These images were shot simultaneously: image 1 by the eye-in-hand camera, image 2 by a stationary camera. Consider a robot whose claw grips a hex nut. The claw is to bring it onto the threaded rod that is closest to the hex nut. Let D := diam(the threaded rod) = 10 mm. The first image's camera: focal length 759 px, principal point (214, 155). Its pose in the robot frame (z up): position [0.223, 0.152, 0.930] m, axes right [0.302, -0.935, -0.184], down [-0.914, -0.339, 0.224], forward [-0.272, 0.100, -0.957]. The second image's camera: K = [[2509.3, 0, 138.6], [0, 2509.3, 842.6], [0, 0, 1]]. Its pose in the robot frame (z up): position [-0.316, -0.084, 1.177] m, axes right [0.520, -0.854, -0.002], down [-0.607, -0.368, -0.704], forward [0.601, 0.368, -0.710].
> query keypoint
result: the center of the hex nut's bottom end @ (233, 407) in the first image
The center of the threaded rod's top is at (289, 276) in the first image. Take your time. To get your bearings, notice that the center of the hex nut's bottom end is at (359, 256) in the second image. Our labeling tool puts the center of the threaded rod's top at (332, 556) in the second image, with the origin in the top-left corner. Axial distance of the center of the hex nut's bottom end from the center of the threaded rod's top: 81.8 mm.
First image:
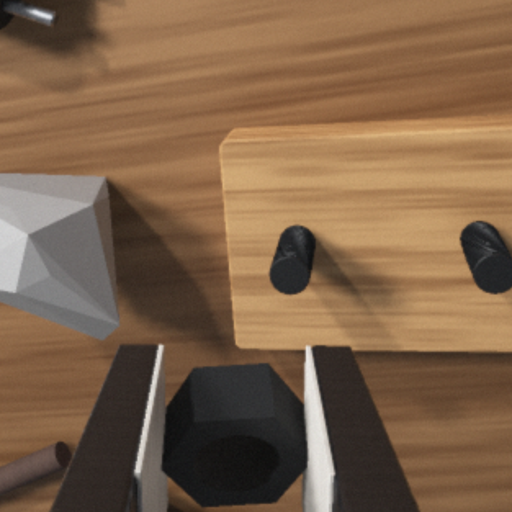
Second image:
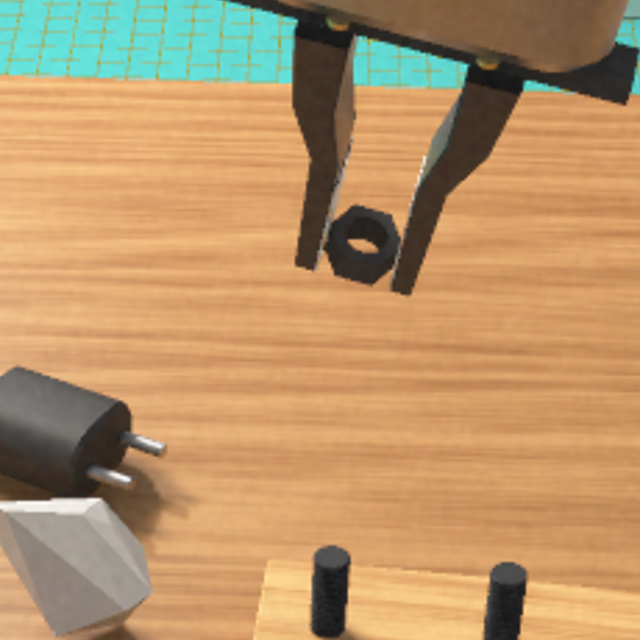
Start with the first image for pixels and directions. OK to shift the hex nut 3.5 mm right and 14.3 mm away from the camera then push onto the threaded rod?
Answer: Not yet. Tilt the hex nut's back end 16° left and 15° towards the camera, pivoting on its leading end. Then make that move, and push it straight on.
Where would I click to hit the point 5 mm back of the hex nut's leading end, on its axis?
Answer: (235, 439)
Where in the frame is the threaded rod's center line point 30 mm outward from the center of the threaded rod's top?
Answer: (276, 333)
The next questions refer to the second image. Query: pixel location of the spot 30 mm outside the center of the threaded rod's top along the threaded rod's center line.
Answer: (338, 463)
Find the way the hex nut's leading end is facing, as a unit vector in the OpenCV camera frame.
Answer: [-0.13, 0.41, 0.90]
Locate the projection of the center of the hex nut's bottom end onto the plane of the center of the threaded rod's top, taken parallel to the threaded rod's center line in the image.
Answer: (340, 522)
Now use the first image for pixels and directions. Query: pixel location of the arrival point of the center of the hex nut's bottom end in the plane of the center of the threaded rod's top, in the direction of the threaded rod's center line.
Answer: (289, 216)
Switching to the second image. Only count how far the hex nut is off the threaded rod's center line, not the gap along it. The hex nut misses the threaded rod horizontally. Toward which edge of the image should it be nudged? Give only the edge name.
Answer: left
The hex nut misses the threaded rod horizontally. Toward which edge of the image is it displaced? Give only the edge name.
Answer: right
